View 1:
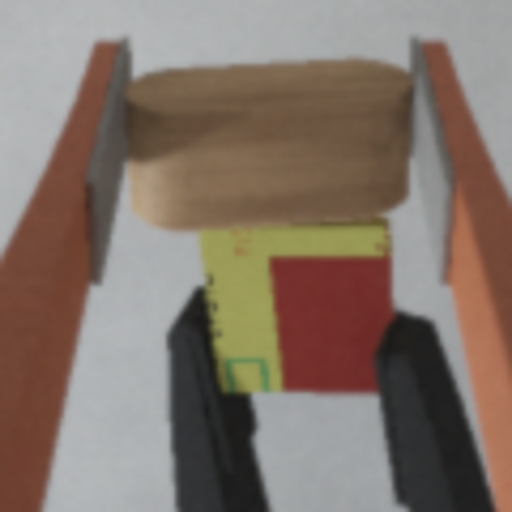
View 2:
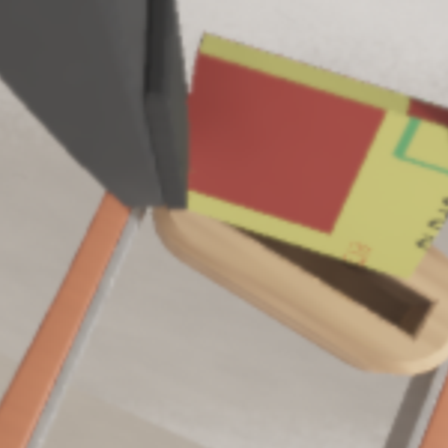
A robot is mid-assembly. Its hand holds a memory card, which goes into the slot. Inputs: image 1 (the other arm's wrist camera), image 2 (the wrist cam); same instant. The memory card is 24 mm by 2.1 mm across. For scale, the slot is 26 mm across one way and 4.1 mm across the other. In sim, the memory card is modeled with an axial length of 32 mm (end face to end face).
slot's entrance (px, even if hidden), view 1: (272, 205)
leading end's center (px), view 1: (293, 221)
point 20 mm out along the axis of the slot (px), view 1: (273, 343)
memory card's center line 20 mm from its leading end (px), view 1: (303, 329)
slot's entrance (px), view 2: (310, 249)
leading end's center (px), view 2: (291, 232)
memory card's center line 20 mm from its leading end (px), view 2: (323, 149)
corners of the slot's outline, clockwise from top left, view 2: (207, 163), (434, 301), (413, 337), (186, 198)
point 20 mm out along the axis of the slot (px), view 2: (337, 233)
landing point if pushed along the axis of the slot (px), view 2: (288, 234)
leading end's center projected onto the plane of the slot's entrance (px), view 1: (293, 203)
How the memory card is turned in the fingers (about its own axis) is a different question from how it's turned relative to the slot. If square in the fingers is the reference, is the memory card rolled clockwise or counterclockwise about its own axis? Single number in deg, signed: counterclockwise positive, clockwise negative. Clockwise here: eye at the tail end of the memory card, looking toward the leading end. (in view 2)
-15.3
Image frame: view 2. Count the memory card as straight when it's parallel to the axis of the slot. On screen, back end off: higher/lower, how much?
Higher, 15.9°
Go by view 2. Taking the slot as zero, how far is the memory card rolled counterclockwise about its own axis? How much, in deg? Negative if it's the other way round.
13.3
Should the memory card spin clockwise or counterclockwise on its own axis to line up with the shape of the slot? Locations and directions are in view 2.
clockwise
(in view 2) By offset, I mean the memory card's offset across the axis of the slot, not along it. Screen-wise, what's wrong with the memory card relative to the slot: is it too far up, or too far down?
It's too far up on the screen.
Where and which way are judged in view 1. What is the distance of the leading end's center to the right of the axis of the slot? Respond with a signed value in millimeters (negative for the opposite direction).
3
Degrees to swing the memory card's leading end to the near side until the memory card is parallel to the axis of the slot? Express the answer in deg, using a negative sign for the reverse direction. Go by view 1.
-15.5
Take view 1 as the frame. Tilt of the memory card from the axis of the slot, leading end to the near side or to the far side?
near side
